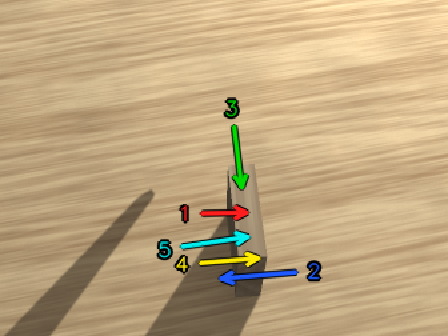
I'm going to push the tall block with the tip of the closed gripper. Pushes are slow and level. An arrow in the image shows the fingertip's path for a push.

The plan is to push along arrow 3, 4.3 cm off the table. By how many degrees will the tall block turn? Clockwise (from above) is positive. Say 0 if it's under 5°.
0

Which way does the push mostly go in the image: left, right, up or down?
down

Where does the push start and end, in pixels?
From (234, 126) to (241, 186)
